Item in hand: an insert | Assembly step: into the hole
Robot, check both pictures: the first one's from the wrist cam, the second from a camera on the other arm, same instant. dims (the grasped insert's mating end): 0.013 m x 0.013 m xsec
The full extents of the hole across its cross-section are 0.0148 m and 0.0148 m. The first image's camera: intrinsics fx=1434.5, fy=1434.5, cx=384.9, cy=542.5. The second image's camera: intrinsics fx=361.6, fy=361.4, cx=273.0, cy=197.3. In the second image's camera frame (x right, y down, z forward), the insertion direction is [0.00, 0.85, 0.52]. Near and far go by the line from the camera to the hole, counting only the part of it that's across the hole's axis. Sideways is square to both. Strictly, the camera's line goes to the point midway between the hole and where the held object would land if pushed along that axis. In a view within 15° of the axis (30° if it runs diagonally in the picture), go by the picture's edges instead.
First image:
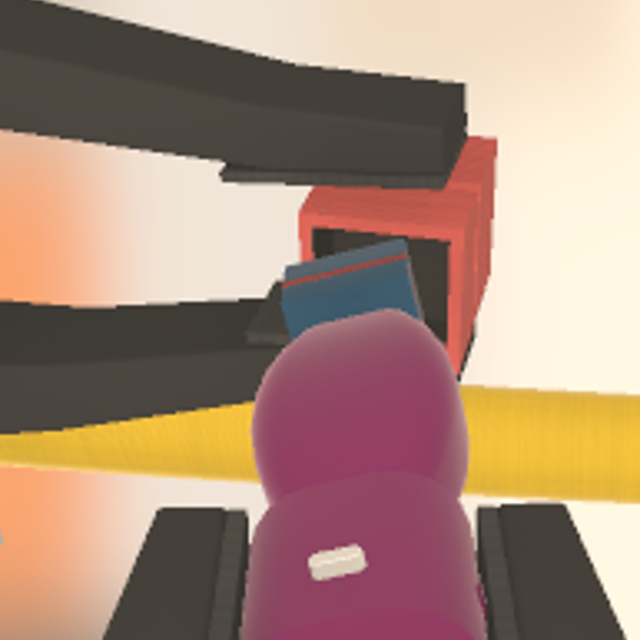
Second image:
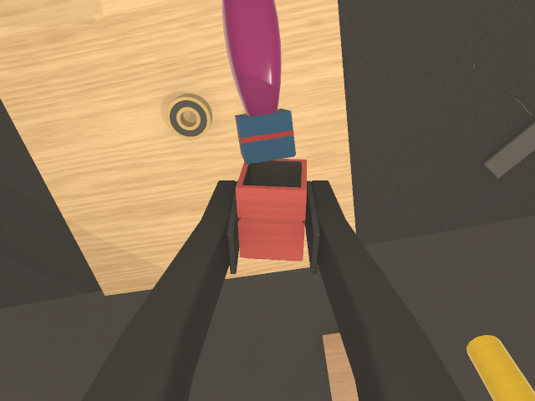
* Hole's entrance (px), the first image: x=380, y=295
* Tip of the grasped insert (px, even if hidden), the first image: x=359, y=306
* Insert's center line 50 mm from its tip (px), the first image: x=362, y=548
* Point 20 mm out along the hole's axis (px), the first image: x=338, y=394
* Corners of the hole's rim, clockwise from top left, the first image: x=314, y=228, x=447, y=242, x=443, y=359, x=318, y=344
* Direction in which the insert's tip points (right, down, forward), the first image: [-0.02, -0.52, 0.85]
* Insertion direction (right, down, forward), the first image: [0.21, -0.63, 0.75]
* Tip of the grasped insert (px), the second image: x=267, y=156
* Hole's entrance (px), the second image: x=273, y=172
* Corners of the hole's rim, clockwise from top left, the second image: x=250, y=160, x=300, y=161, x=300, y=186, x=243, y=184
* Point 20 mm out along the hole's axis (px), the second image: x=273, y=100
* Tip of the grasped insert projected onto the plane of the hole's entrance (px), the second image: x=267, y=174
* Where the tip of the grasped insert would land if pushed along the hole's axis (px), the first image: x=370, y=281
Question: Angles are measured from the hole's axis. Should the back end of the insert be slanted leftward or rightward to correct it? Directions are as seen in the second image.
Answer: It should be slanted rightward.
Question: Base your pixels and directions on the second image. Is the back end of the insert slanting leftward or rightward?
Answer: It slants leftward.
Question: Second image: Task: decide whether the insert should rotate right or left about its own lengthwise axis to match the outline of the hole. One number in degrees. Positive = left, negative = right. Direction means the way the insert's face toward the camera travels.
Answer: 15
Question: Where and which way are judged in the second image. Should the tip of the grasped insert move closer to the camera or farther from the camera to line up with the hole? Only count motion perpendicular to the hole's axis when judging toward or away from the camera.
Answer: Farther
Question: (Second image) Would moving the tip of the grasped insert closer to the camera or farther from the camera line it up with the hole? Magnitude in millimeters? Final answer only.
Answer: Farther, 1 mm
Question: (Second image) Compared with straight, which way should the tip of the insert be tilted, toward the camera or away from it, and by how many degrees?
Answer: Away from the camera, 14°
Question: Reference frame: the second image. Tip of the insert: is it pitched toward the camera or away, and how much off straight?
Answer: Toward, 14°
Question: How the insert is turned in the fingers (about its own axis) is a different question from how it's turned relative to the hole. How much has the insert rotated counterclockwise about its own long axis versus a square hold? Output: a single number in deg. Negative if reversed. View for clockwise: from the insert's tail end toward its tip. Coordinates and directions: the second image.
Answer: 14
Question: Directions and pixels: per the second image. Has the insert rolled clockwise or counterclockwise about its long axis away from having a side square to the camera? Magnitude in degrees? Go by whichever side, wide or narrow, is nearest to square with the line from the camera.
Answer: Counterclockwise, 7°
